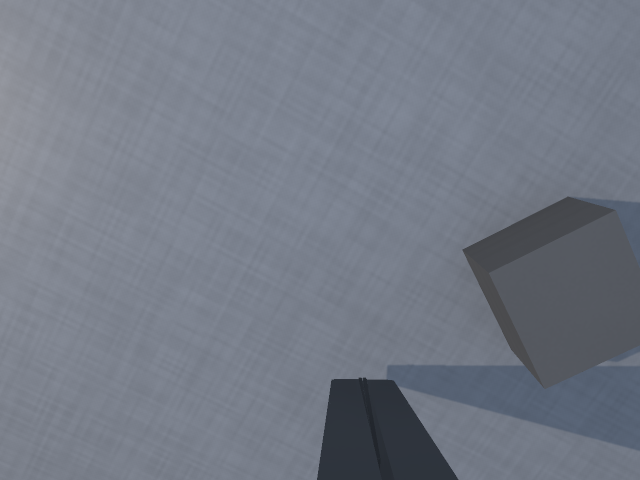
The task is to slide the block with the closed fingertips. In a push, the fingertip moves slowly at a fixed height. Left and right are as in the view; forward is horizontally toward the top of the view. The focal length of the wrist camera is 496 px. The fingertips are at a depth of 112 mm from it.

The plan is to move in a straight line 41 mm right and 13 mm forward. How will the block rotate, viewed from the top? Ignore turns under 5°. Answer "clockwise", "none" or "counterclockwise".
counterclockwise
